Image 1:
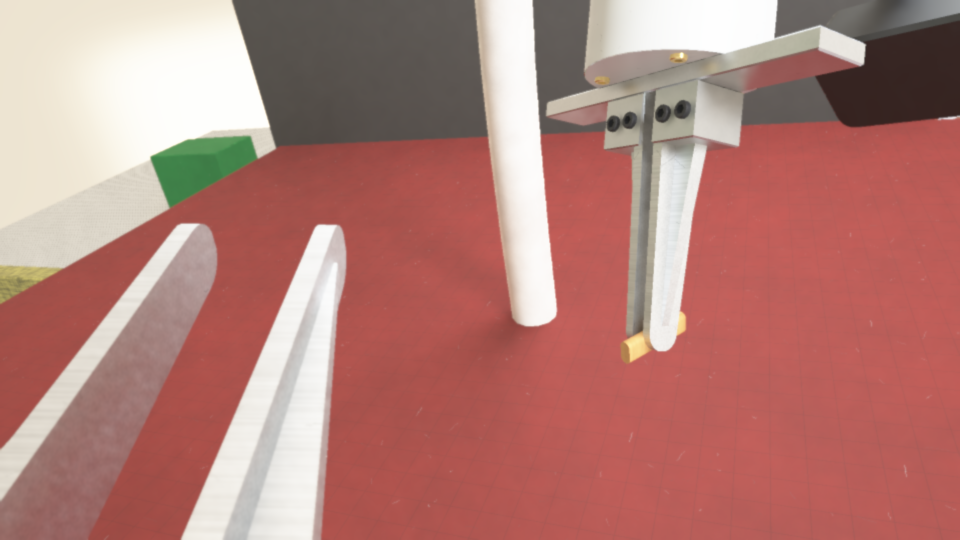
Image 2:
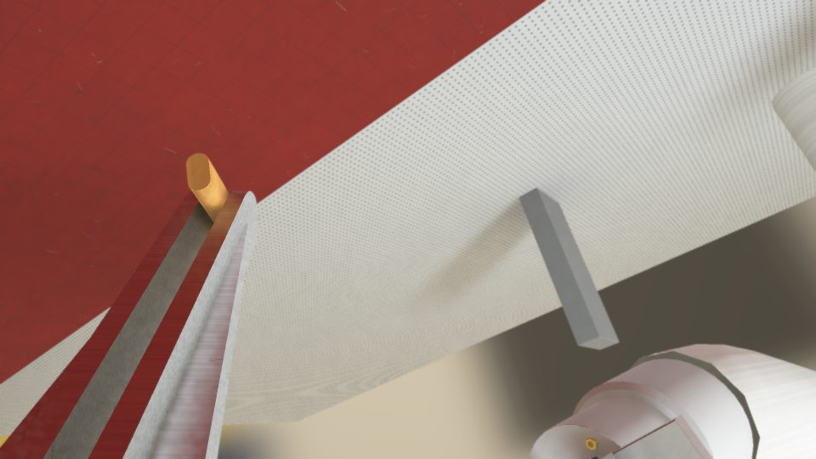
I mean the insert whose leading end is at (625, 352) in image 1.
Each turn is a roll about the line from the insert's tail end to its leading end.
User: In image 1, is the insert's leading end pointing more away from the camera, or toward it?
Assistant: Toward

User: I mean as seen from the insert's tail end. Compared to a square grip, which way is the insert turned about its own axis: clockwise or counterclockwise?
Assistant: Counterclockwise

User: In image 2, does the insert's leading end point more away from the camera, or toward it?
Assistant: Away
